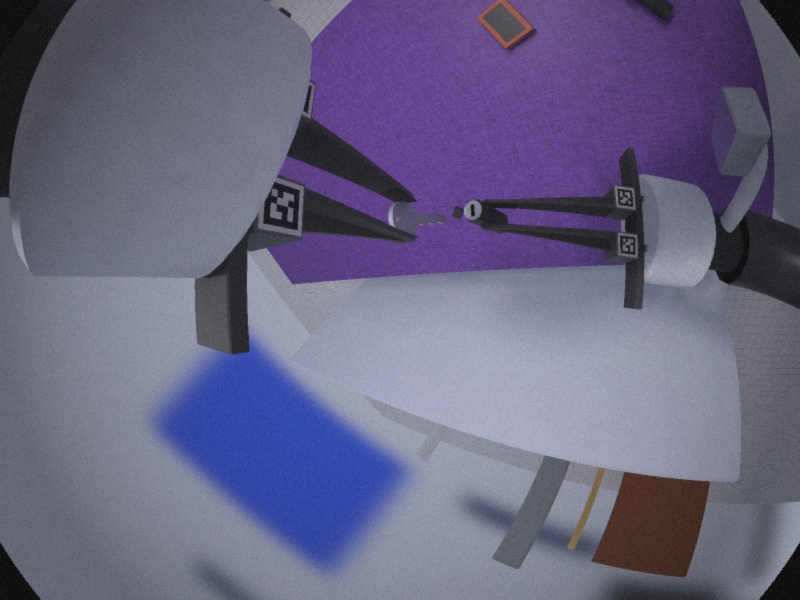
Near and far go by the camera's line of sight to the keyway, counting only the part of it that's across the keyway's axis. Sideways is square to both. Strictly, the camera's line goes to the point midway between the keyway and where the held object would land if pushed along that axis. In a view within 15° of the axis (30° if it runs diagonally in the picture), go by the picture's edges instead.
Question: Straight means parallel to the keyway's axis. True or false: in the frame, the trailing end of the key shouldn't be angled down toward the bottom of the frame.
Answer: True

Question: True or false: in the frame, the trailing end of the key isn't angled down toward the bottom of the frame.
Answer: False

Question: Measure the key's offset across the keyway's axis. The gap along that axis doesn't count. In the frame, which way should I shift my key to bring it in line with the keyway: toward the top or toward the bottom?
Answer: top

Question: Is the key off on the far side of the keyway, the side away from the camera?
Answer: Yes

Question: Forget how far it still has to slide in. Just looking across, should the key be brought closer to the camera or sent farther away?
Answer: closer
